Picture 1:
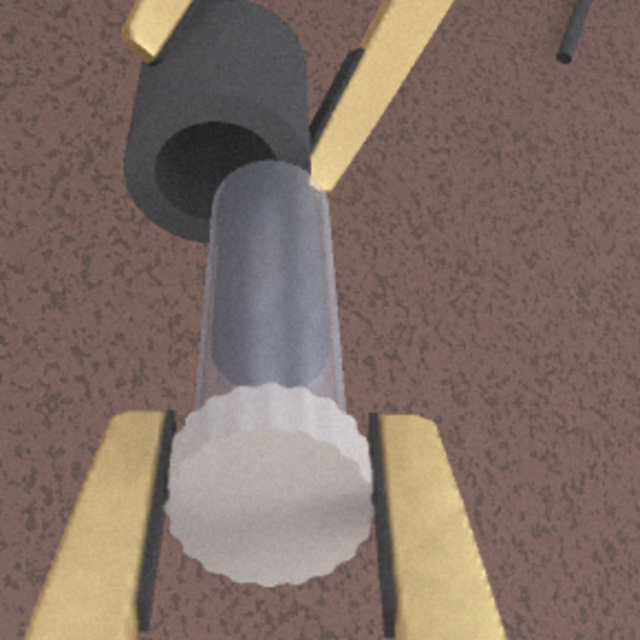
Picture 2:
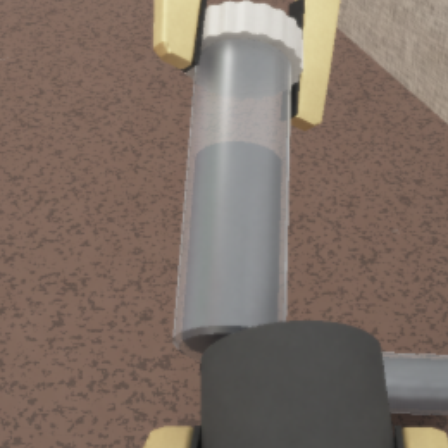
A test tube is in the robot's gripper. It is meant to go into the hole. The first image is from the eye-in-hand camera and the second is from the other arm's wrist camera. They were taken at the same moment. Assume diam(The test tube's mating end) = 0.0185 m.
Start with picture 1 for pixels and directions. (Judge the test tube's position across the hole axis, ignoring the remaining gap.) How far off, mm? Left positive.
-8.7 mm
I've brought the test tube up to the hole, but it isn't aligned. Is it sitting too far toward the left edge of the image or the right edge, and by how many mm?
The right edge, 8.7 mm
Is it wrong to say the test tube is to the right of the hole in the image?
No
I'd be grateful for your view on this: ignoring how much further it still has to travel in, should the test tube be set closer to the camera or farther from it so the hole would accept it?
closer
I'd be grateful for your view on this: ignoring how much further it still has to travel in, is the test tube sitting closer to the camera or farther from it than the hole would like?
farther
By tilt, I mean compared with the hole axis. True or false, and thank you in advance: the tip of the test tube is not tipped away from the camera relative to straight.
False
